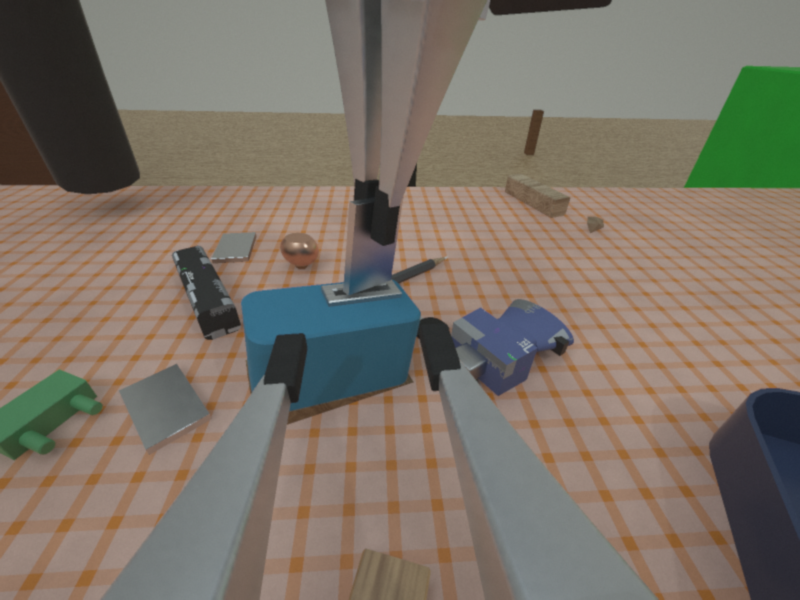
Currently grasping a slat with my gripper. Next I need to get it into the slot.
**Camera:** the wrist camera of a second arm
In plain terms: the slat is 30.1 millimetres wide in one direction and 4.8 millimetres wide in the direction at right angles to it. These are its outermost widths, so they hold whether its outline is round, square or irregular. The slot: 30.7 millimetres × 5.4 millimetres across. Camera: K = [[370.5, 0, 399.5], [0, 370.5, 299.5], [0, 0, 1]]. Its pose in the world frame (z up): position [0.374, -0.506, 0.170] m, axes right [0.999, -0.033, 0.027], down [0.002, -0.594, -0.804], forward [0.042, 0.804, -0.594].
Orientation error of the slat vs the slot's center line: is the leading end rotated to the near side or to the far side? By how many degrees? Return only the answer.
0°

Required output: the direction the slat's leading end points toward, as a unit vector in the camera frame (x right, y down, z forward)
[-0.14, 0.83, 0.54]

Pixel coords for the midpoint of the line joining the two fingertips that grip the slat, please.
[372, 235]

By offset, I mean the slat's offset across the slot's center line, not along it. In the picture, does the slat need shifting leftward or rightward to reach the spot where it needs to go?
It needs shifting leftward.

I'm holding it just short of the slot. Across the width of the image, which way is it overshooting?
To the right.

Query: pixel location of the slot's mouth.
[362, 289]

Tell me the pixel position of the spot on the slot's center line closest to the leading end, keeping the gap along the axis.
[362, 286]

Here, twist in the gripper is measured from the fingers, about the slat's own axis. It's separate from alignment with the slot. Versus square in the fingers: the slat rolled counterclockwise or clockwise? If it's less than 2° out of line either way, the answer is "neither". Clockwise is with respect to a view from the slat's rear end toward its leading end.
neither

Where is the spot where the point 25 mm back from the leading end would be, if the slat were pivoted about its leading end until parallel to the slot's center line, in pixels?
[372, 244]

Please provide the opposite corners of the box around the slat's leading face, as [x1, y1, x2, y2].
[342, 276, 390, 295]

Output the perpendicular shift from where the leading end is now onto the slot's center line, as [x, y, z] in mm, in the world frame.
[-2.9, -1.4, 0.4]

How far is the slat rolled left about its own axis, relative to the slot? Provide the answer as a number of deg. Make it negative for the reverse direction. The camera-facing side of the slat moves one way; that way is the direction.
-19

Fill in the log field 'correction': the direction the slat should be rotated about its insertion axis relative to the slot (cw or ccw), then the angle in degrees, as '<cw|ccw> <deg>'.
cw 19

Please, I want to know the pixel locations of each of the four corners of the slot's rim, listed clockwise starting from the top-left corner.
[333, 289], [386, 283], [389, 288], [336, 295]

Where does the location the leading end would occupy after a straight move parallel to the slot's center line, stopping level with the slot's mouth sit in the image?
[367, 288]

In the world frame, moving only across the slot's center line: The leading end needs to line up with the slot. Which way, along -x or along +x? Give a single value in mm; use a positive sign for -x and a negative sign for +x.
2.9

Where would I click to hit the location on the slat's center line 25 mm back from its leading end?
[372, 244]

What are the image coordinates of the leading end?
[367, 285]

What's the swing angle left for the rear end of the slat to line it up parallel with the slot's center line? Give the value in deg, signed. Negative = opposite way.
0

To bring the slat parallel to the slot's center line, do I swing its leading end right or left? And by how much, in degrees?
0°

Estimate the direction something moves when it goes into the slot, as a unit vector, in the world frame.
[-0.12, -0.05, -0.99]

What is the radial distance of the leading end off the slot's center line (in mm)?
3.2 mm
